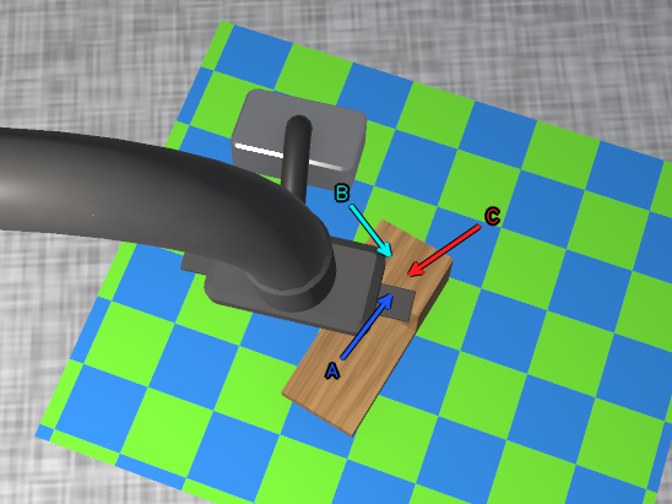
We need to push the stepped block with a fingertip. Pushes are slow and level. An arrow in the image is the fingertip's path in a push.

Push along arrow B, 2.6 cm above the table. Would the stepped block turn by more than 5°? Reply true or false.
true
